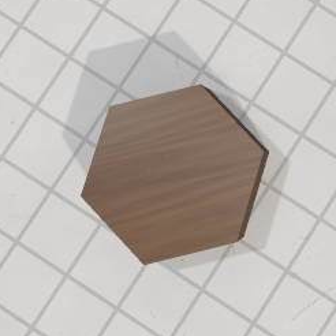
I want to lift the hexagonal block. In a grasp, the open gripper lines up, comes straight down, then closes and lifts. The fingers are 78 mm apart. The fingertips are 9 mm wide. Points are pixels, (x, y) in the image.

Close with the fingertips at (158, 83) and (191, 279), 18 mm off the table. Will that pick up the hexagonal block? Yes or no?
No
